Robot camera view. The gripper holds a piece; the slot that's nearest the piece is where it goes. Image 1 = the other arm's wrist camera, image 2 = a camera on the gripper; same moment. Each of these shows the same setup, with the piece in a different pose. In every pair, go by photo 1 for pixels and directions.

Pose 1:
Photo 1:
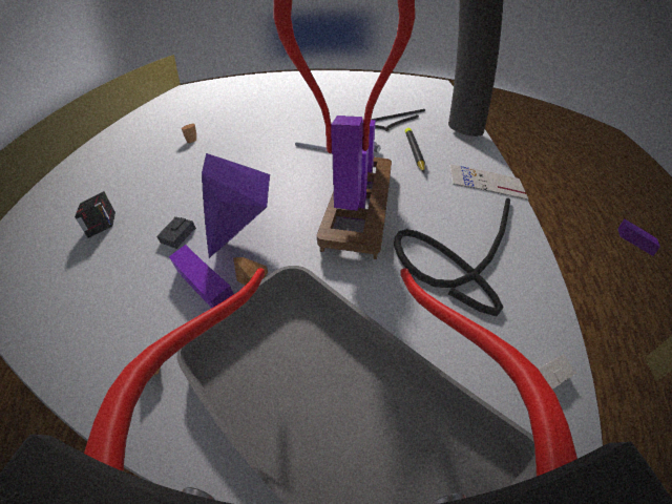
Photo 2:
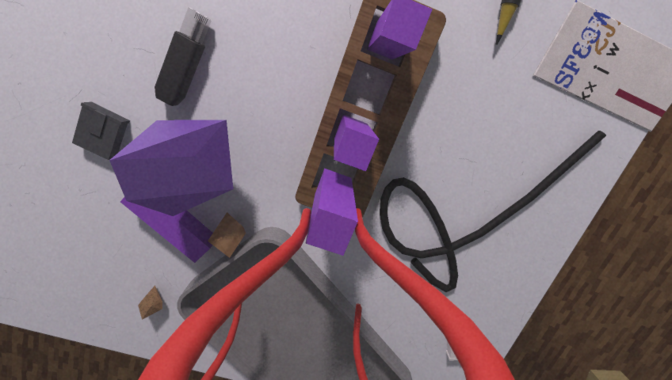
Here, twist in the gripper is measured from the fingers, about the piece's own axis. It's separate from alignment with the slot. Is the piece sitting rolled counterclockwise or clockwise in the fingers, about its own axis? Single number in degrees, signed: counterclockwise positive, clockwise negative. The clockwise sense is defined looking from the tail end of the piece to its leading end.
-20.2
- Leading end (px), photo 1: (347, 202)
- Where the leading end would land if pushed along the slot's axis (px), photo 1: (347, 220)
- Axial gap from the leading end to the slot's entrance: 17 mm

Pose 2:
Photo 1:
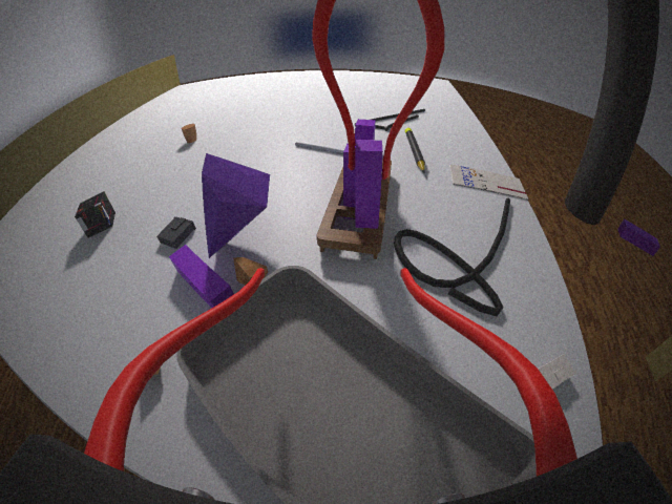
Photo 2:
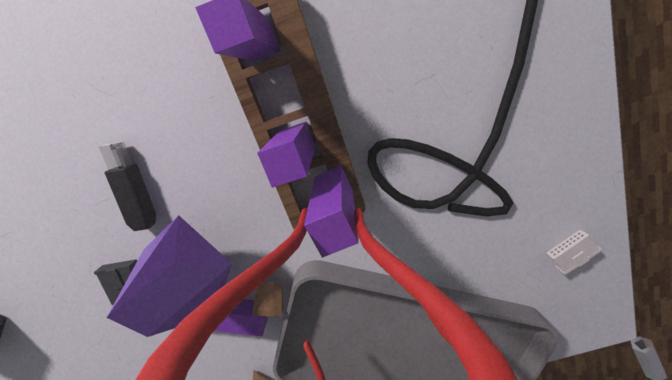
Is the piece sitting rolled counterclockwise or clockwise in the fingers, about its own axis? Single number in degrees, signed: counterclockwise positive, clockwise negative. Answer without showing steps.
24.9
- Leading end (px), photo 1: (366, 220)
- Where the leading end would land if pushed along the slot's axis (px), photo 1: (366, 222)
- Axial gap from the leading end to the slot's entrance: 1 mm

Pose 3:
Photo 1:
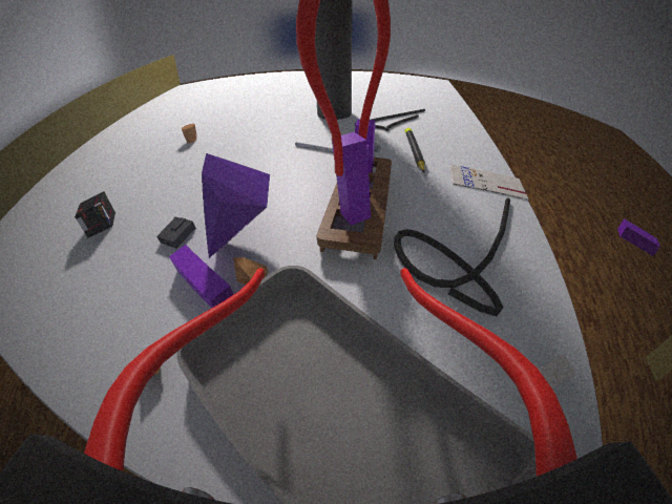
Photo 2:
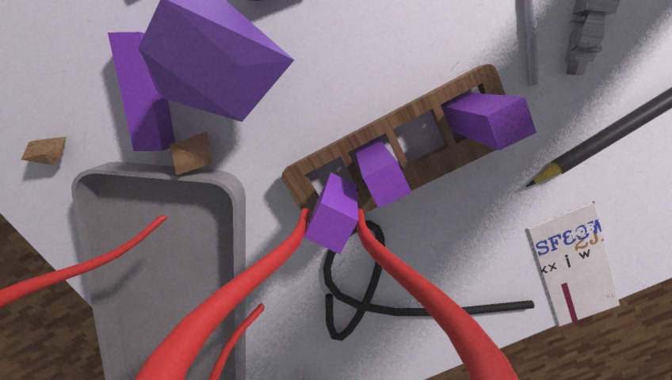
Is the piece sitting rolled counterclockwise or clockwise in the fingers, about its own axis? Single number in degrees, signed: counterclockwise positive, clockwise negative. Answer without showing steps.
-26.0
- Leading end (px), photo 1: (355, 215)
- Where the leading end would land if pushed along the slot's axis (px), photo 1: (355, 219)
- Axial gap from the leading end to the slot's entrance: 4 mm

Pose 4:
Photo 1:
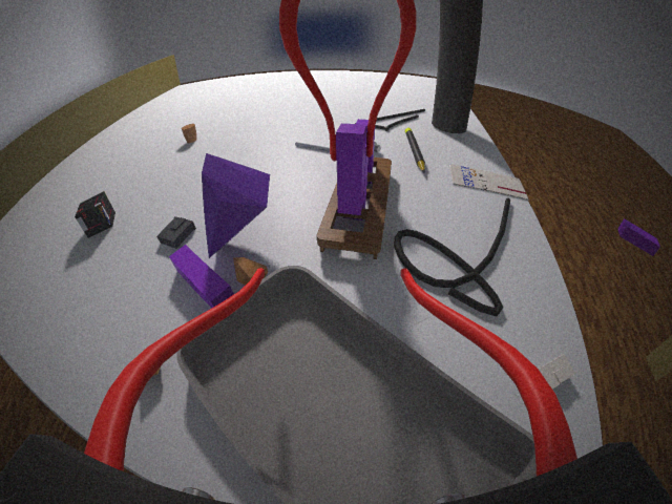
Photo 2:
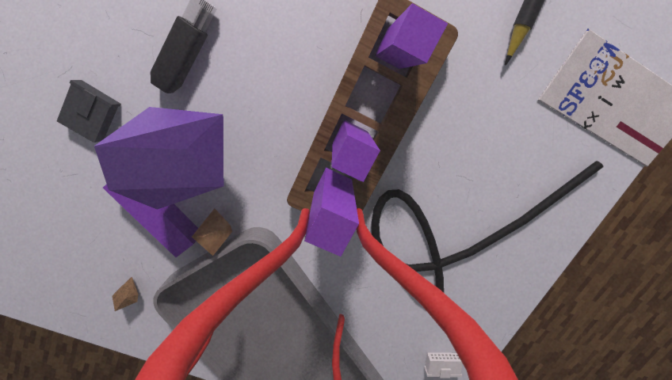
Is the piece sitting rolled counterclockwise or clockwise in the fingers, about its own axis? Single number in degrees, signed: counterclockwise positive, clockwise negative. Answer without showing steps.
-25.7
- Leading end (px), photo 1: (350, 207)
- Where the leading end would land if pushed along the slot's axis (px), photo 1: (350, 218)
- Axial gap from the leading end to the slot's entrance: 11 mm

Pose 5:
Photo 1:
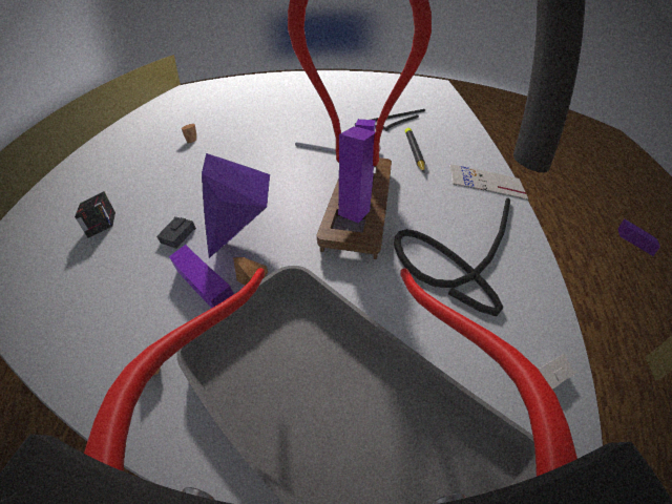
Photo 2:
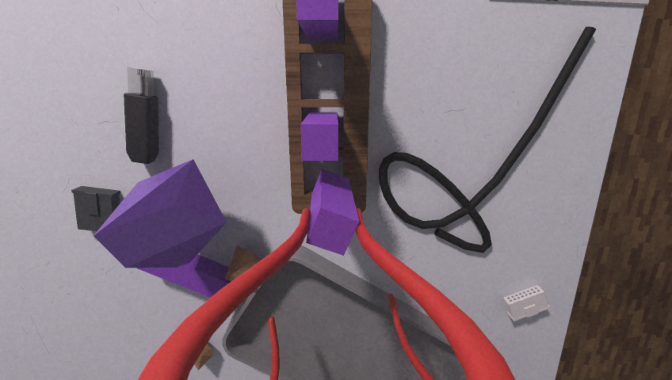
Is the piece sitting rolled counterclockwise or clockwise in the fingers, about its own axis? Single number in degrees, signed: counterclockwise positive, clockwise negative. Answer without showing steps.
-21.7
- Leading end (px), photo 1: (354, 213)
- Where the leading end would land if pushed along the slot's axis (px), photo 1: (353, 223)
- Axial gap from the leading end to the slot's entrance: 10 mm

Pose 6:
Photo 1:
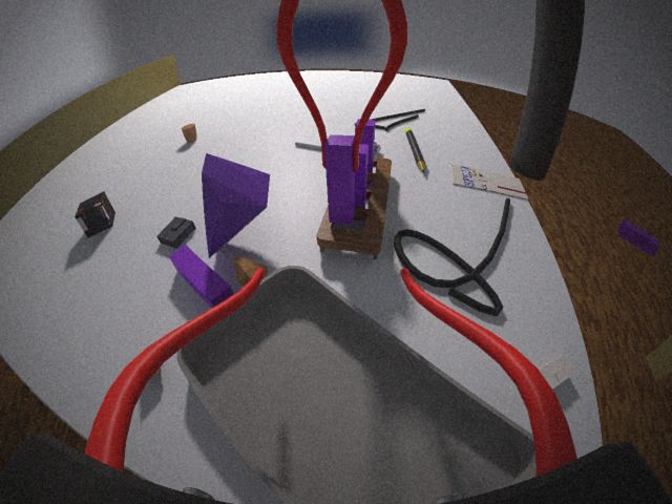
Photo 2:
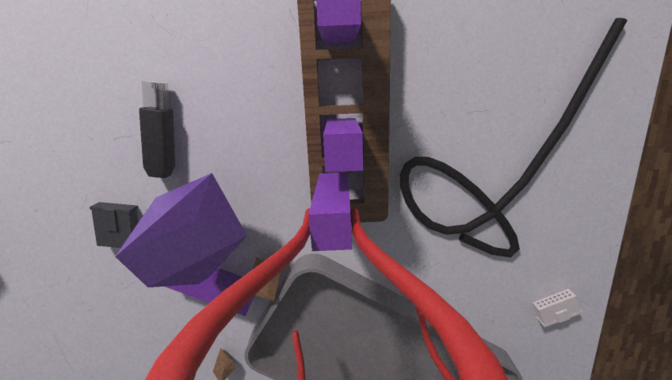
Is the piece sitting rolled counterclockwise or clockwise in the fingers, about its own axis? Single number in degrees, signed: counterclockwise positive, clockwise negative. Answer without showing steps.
3.4
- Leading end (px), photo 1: (342, 216)
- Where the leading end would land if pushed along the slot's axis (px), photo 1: (342, 219)
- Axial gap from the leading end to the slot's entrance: 3 mm
